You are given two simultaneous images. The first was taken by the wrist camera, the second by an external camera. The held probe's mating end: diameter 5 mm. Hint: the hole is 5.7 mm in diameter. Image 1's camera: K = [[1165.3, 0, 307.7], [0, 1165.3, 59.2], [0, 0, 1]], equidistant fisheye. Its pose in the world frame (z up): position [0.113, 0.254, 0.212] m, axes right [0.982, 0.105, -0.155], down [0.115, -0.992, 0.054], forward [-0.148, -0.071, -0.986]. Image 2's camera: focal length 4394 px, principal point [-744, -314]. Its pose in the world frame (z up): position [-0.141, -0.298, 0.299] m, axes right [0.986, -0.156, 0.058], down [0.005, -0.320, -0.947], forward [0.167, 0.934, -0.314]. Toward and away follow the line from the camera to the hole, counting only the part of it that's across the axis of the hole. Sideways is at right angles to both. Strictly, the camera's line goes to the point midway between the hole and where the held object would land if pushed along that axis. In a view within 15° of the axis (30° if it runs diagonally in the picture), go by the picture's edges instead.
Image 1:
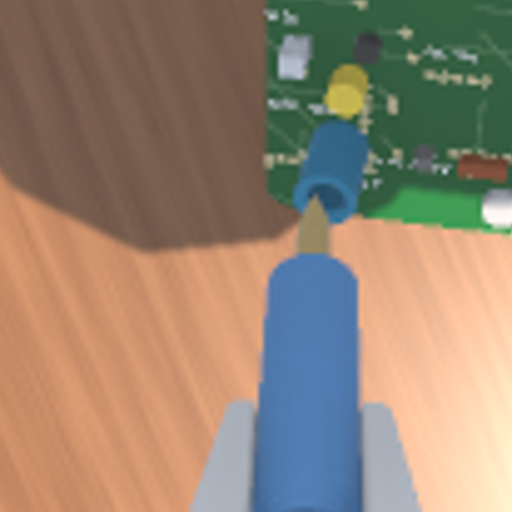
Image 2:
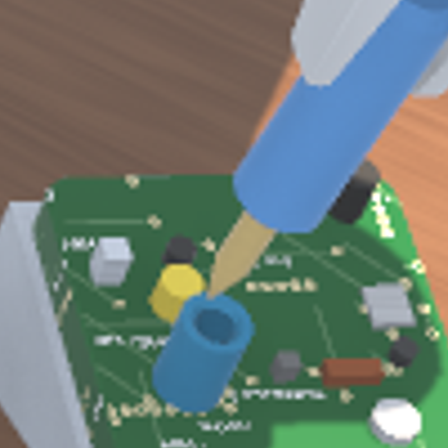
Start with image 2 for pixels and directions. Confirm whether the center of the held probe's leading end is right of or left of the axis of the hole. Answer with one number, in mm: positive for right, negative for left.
-2.4
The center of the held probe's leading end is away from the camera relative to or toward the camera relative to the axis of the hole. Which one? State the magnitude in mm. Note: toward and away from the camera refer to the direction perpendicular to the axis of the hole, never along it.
1.4 mm away
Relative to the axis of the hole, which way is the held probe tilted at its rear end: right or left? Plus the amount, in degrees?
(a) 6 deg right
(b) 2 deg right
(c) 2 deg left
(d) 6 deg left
a
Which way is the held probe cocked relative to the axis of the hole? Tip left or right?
left
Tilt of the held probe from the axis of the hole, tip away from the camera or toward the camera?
toward
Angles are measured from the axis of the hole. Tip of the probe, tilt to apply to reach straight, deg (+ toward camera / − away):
-8°
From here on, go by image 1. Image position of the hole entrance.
[324, 201]
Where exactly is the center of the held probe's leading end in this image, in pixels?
[315, 197]
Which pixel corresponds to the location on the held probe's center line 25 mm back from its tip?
[312, 303]
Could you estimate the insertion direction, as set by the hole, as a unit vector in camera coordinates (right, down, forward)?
[0.19, -0.52, 0.83]
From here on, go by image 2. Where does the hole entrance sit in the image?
[217, 322]
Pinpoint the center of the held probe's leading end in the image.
[209, 296]
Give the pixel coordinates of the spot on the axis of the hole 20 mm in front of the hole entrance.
[259, 236]
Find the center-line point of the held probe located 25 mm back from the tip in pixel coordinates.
[287, 181]
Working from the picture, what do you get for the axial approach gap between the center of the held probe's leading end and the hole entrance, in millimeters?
2.4
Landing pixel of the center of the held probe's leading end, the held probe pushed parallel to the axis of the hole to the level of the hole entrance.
[204, 307]
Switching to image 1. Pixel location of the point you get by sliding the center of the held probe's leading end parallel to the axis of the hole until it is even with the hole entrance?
[317, 187]
